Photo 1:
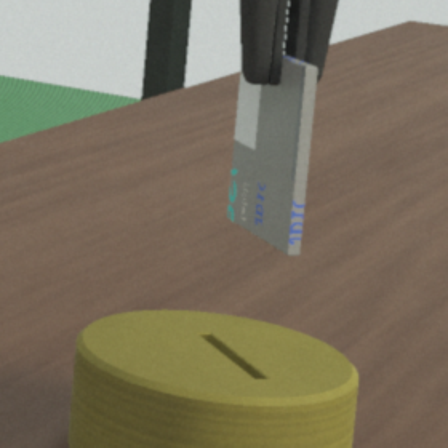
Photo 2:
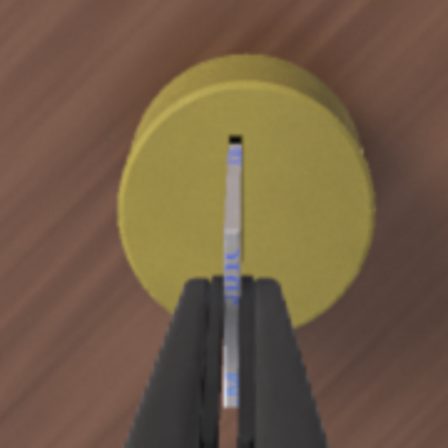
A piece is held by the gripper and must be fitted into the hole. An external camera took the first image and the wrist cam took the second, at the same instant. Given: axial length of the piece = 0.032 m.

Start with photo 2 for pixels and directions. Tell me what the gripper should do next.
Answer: Move the piece 8 mm away from the camera. Then guide it straight in.
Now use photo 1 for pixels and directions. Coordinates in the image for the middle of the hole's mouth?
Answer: (232, 355)
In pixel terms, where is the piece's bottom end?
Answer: (261, 236)
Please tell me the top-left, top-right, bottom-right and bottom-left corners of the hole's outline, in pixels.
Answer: (197, 333), (210, 333), (269, 378), (255, 378)
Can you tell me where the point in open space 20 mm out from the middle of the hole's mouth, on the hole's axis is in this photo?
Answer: (242, 245)
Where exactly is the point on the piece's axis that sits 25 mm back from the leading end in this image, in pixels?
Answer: (275, 94)
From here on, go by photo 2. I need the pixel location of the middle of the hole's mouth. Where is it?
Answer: (235, 199)
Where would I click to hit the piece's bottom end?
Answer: (235, 215)
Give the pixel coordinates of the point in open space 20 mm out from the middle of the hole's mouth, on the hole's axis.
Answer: (234, 249)
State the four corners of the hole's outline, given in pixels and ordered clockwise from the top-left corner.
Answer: (228, 135), (242, 135), (242, 263), (228, 263)
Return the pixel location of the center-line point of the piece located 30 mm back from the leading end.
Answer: (232, 311)
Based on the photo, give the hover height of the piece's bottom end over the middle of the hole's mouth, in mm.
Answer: 24 mm
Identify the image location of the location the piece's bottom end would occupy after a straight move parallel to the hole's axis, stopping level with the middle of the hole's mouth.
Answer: (236, 160)
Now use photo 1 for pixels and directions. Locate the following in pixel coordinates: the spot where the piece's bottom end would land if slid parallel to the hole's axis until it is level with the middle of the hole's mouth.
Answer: (249, 369)
